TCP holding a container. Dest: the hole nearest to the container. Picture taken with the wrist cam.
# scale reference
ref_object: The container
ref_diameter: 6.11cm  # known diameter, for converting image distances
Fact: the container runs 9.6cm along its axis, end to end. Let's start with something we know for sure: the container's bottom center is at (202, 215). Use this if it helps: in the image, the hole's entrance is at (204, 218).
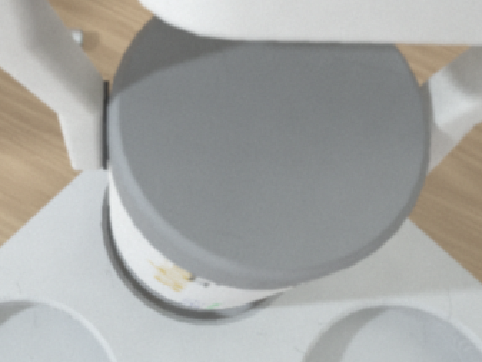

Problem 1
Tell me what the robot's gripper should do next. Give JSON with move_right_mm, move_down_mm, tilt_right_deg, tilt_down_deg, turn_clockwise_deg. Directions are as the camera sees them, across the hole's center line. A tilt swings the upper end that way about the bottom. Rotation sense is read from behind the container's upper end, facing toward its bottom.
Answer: {"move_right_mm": 1.4, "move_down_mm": -0.6, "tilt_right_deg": 0, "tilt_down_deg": 0, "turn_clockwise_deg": 0}
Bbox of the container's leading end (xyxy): [117, 134, 289, 304]
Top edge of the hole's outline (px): (200, 126)
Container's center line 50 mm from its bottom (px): (229, 176)
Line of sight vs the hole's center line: 14°
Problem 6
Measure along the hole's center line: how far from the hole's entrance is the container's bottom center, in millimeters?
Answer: Can't tell exactly from nearly end-on: roughly 0 to 12 mm. A side view would help.
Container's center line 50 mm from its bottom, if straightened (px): (229, 176)
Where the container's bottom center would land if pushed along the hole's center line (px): (200, 219)
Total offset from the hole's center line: 1.5 mm
